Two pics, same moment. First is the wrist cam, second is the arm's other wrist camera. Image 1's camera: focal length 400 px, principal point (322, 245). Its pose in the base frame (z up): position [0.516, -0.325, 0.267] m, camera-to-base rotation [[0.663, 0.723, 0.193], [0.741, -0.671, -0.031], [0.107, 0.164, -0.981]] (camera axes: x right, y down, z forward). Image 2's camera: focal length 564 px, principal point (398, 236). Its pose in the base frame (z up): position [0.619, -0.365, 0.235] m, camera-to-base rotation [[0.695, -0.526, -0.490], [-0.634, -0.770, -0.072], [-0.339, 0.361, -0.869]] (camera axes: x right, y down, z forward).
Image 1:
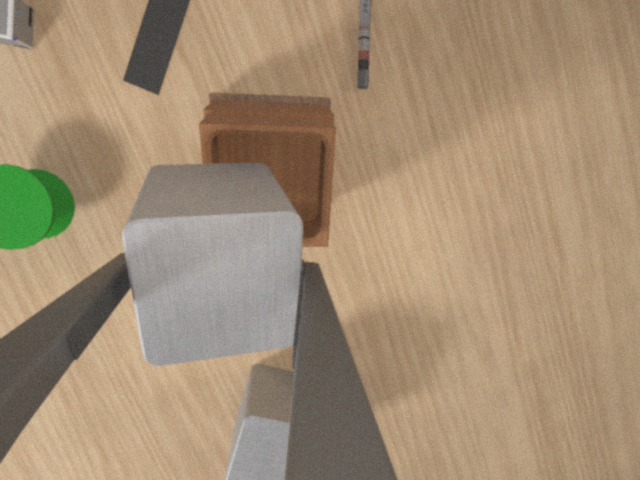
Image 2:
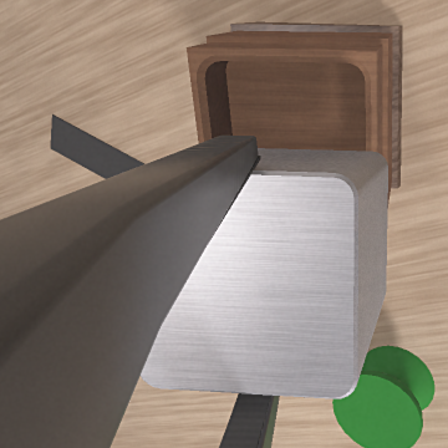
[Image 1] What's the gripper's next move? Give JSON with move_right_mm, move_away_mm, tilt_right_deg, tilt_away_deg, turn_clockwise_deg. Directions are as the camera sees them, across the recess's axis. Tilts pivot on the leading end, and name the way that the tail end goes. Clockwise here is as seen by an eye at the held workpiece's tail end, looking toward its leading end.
{"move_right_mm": 21.5, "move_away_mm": -14.3, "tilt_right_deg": -9, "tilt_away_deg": 5, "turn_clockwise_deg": 0}
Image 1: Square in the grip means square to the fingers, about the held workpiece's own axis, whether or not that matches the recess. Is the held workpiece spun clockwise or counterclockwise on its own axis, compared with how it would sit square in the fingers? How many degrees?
counterclockwise, 0.6°
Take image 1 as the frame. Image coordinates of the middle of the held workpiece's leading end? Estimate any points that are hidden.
(214, 219)
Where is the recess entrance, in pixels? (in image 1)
(269, 190)
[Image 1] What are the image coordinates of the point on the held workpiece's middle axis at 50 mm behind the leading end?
(219, 271)
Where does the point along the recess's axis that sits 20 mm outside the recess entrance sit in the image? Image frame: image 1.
(268, 206)
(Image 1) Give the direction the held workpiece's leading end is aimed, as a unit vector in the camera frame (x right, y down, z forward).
[-0.27, -0.41, 0.87]
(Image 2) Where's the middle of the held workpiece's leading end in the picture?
(310, 227)
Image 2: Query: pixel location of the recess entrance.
(287, 144)
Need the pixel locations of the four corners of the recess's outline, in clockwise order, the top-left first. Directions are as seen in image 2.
(200, 61), (364, 63), (366, 218), (218, 215)
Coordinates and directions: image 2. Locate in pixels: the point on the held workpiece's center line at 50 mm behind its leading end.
(262, 269)
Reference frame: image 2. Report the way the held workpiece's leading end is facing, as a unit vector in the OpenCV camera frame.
[0.08, -0.22, 0.97]
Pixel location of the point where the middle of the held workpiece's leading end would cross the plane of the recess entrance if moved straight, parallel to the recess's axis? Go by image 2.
(317, 212)
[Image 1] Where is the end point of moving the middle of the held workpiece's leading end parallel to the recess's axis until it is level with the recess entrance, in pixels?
(218, 207)
